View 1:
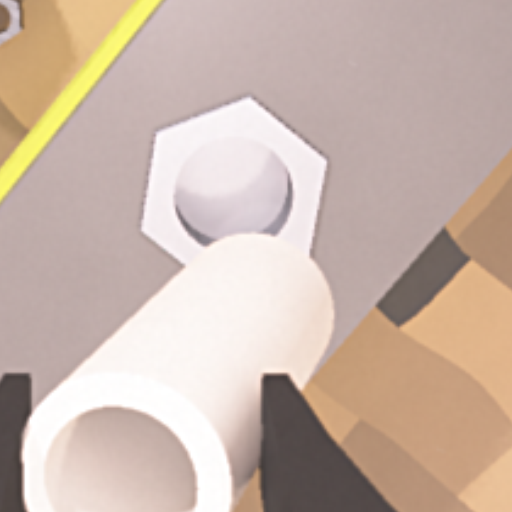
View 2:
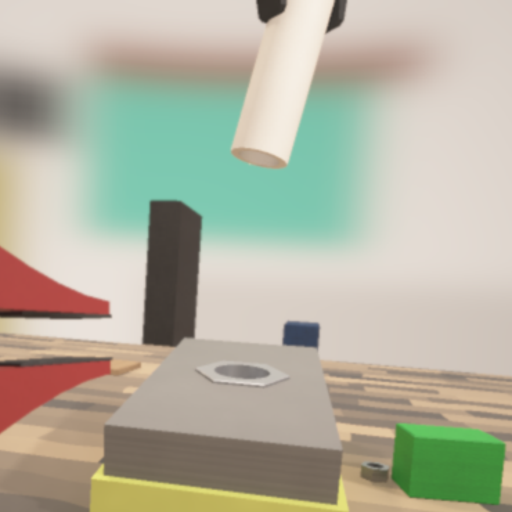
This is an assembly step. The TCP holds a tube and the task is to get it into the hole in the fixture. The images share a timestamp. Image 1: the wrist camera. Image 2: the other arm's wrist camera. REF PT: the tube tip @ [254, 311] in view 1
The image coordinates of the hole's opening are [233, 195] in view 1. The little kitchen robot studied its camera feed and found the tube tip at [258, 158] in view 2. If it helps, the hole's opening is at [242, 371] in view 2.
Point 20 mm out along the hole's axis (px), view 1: [239, 218]
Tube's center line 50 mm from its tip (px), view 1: [157, 434]
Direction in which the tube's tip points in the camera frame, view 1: [0.26, -0.23, 0.94]
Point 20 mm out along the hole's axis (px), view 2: [245, 320]
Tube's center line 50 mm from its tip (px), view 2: [297, 21]
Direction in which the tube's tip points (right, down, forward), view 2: [-0.27, 0.96, 0.06]
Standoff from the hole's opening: 79.5 mm
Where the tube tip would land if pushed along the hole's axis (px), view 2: [245, 371]
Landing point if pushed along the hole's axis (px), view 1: [225, 196]
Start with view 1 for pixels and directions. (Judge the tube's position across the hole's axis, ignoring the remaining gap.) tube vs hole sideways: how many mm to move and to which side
1.5 mm, right
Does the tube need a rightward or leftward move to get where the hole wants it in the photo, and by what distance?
Rightward, 1.5 mm
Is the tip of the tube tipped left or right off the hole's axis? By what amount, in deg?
Right, 15°
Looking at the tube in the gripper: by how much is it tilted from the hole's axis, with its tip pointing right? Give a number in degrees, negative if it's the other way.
+15
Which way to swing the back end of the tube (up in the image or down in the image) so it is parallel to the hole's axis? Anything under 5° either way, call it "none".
none
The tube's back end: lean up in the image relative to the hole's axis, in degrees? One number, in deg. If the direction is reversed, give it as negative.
0
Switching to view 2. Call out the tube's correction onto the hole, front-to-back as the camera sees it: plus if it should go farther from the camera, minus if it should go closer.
-0.9 mm
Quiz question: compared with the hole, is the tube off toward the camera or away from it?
Away from it
